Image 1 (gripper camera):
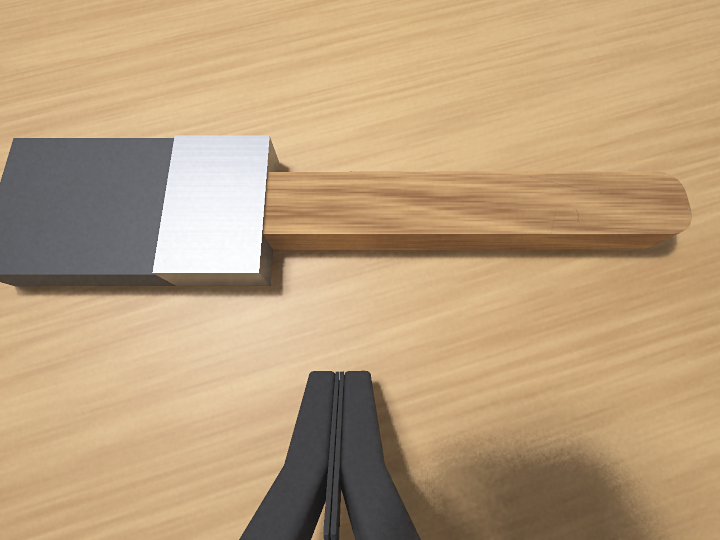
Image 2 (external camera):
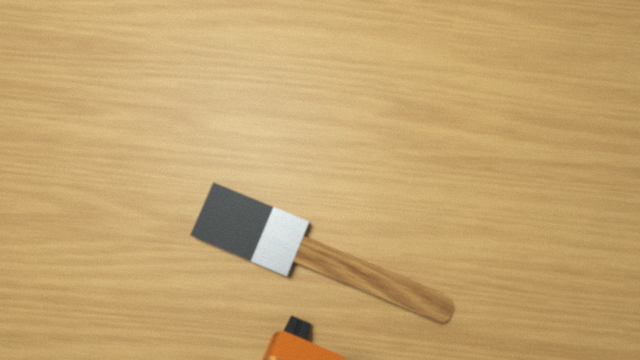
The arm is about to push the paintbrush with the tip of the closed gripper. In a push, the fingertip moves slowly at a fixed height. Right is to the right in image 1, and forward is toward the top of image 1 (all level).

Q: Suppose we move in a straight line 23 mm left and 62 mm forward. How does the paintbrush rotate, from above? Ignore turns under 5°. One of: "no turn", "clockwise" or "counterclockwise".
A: no turn
